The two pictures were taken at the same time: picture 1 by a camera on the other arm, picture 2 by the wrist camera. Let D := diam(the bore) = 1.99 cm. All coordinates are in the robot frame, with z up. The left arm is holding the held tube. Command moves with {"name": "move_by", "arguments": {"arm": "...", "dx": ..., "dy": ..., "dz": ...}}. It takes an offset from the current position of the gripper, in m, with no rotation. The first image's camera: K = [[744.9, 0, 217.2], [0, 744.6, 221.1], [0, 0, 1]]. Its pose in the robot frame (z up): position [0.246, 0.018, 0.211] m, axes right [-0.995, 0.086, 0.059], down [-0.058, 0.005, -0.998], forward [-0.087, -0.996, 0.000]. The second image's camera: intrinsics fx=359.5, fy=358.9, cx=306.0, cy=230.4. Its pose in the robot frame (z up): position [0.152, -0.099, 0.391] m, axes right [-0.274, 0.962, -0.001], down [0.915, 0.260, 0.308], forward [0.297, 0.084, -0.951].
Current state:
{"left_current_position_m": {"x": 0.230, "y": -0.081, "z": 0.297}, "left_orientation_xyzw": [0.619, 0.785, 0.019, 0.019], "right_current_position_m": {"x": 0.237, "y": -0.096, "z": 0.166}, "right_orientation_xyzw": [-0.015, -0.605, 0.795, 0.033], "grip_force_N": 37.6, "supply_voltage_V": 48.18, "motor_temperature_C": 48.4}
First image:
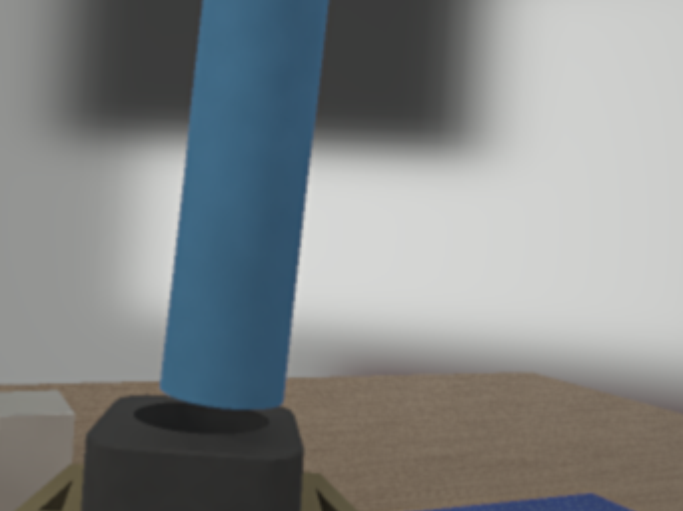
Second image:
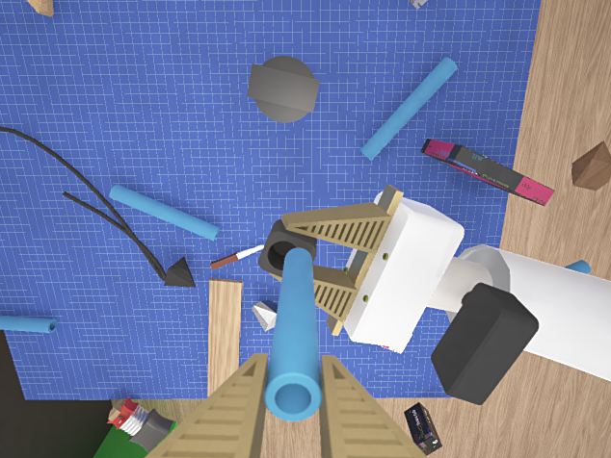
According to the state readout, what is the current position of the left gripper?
{"x": 0.230, "y": -0.081, "z": 0.297}
